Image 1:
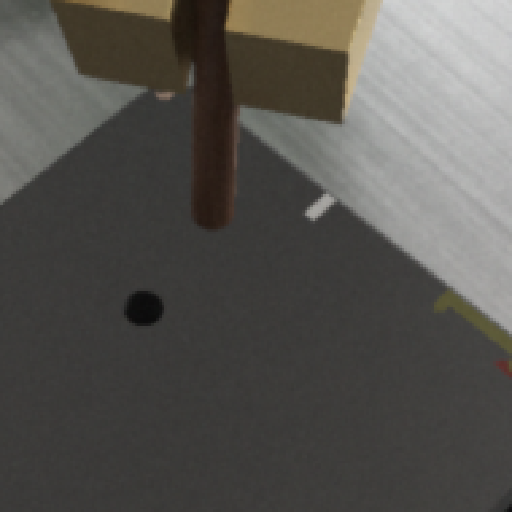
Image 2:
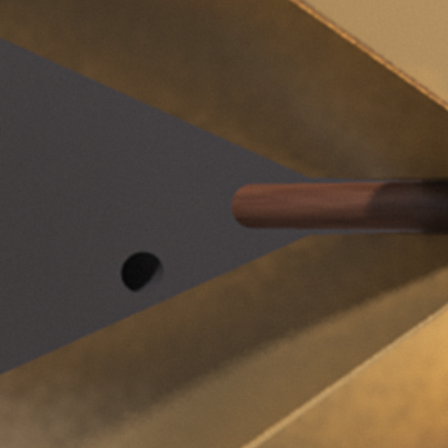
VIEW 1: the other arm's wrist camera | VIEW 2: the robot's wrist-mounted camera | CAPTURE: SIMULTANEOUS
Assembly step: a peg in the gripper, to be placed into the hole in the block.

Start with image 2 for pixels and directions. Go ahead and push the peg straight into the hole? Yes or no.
No. Tilt the peg's back end 4 degrees toward the camera, pivoting on its leading end. Move the peg 6.9 mm down in the image. Then slide it straight in.
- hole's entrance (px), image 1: (143, 308)
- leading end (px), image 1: (212, 211)
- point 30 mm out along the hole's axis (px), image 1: (142, 145)
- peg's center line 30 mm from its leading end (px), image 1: (218, 28)
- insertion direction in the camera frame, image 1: [0.02, 0.62, 0.79]
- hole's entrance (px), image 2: (142, 272)
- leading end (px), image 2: (252, 206)
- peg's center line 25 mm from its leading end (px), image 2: (427, 206)
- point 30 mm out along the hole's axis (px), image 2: (298, 283)
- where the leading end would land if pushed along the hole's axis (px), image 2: (144, 206)
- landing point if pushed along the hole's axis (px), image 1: (206, 323)
